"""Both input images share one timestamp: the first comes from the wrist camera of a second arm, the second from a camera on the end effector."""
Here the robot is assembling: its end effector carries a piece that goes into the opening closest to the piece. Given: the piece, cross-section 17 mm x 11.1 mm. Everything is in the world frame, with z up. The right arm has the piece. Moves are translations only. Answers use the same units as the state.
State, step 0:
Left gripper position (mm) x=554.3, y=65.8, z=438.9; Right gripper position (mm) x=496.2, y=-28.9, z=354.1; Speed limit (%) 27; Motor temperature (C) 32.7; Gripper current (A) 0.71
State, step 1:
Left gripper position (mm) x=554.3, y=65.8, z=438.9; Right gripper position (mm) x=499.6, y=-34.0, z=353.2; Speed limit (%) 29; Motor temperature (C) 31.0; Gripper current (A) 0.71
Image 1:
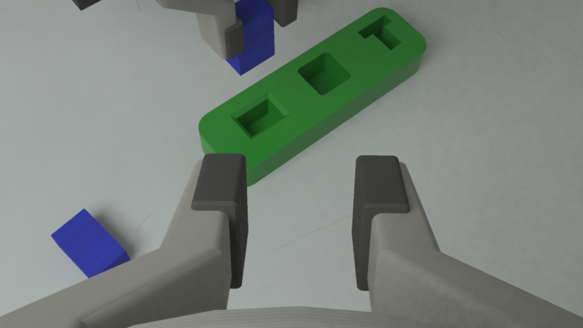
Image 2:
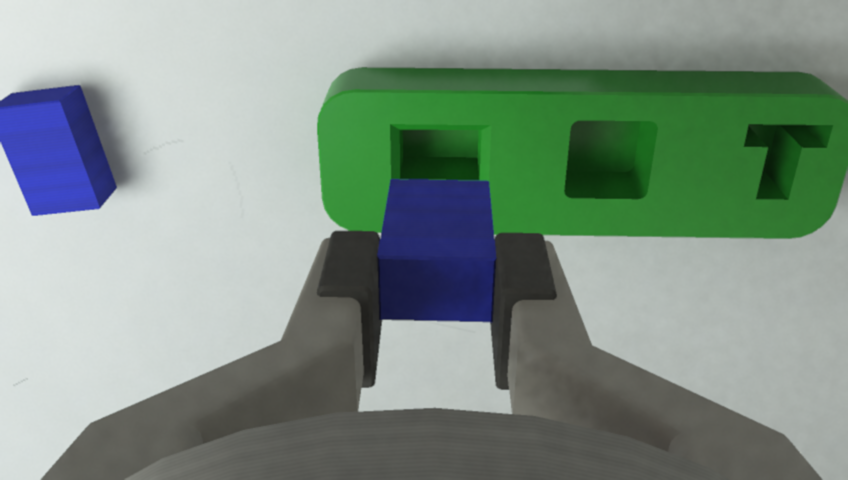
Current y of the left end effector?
65.8
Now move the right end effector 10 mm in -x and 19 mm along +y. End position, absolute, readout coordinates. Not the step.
x=489.6, y=-15.0, z=353.2
